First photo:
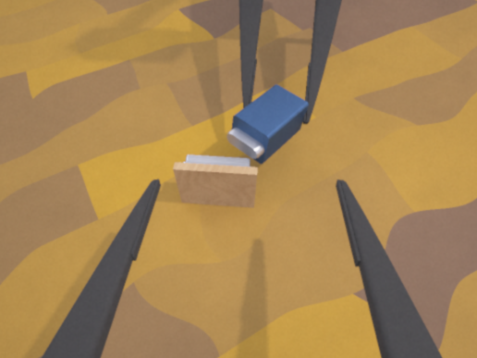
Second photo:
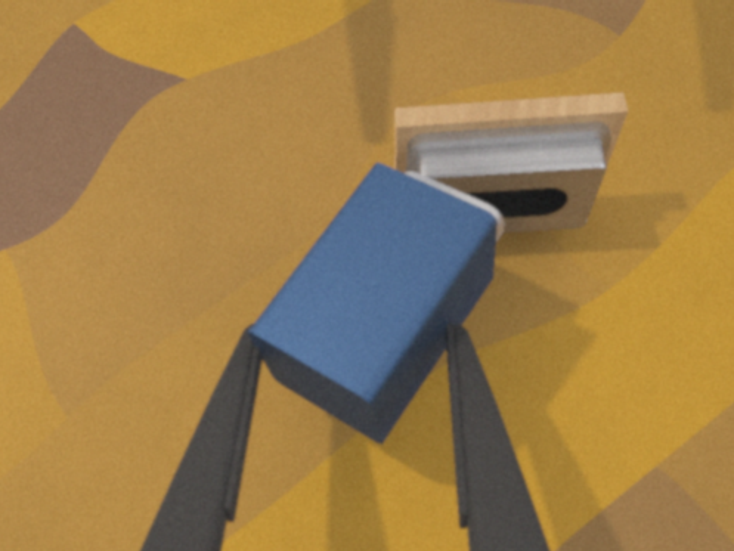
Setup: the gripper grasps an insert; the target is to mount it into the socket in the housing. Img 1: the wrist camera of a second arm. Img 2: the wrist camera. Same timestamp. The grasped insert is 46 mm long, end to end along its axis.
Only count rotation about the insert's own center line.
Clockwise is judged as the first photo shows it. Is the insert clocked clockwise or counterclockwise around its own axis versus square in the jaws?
Clockwise

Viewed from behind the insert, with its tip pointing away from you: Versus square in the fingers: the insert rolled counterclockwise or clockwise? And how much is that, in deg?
6° counterclockwise

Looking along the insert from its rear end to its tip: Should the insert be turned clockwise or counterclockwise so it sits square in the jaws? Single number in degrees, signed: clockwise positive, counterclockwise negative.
6
